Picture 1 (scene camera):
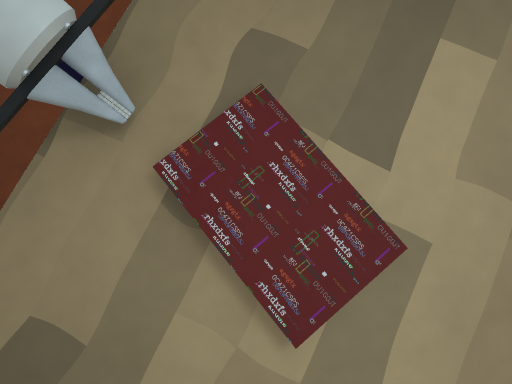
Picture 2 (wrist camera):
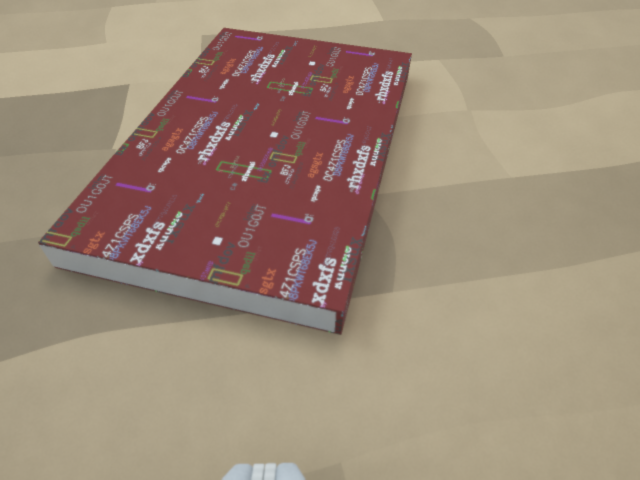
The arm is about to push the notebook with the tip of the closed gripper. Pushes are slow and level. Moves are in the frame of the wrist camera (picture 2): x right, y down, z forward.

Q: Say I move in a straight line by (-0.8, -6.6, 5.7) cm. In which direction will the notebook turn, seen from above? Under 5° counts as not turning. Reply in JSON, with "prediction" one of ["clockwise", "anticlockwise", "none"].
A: {"prediction": "none"}
